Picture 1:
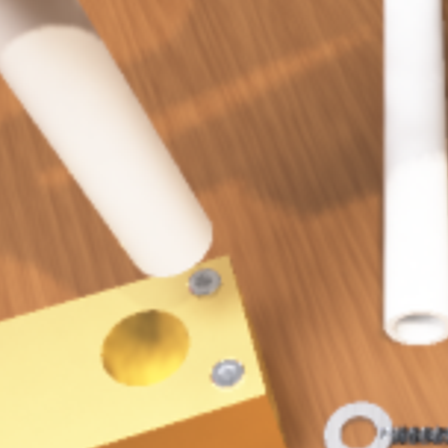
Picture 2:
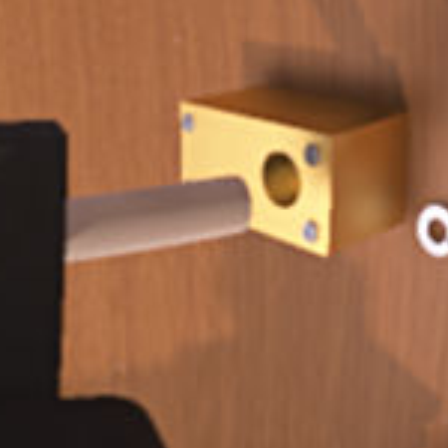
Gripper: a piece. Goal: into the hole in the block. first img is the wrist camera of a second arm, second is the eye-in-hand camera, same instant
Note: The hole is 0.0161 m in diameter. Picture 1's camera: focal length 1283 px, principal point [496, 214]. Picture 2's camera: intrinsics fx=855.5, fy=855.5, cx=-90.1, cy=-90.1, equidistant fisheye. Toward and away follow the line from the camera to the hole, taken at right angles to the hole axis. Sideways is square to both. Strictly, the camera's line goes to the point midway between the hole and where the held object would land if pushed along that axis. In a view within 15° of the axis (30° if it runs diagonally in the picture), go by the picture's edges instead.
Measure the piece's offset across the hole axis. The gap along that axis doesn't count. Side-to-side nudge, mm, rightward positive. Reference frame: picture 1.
-11.5 mm
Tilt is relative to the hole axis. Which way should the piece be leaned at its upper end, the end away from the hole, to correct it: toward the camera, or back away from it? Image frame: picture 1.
Toward the camera
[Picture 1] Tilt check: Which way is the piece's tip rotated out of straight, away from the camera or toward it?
The tip is rotated 4° toward the camera.
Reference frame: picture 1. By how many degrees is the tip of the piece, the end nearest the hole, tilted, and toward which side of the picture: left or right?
7° to the right
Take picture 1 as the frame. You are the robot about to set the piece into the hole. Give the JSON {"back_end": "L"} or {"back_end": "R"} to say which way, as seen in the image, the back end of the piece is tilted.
{"back_end": "L"}
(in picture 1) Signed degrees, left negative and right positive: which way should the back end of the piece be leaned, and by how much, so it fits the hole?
+7°
